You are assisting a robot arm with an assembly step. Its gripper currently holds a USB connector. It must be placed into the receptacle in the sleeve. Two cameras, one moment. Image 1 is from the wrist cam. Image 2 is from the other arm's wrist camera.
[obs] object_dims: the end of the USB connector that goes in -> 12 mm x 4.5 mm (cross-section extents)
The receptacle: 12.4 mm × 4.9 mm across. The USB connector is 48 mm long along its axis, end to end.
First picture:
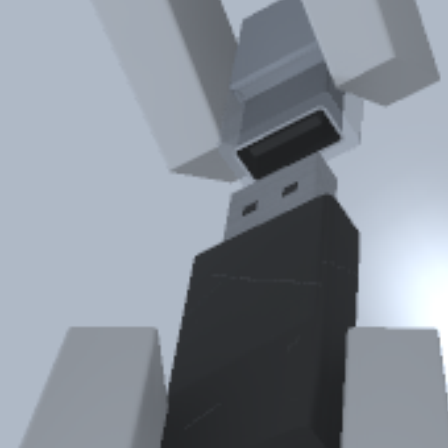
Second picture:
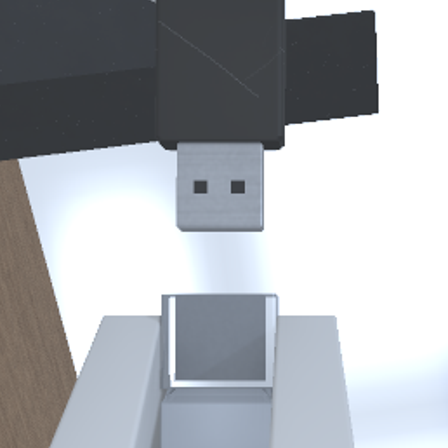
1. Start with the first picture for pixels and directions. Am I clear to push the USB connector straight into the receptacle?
Yes. It's lined up and straight, so push it straight in.
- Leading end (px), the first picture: x=284, y=186
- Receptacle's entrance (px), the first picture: x=288, y=145
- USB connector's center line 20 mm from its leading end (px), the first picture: x=271, y=289
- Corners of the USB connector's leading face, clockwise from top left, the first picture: x=230, y=193, x=318, y=149, x=338, y=179, x=250, y=221
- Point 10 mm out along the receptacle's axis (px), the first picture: x=282, y=190
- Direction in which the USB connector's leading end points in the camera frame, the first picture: [0.02, -0.64, 0.77]
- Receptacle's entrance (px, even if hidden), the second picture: x=221, y=295
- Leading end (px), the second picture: x=220, y=229
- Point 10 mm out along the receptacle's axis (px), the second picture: x=221, y=224
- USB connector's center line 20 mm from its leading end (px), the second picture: x=221, y=89
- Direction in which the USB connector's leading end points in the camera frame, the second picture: [0.00, 1.00, -0.04]
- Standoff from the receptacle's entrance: 9.2 mm
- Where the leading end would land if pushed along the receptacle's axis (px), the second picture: x=220, y=295
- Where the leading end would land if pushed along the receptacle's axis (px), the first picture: x=289, y=145
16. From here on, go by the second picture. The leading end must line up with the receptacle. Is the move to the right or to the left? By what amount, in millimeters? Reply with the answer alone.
0.1 mm right
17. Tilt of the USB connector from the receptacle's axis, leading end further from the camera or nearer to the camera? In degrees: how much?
0°
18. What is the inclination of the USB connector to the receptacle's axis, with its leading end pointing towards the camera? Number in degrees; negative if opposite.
0
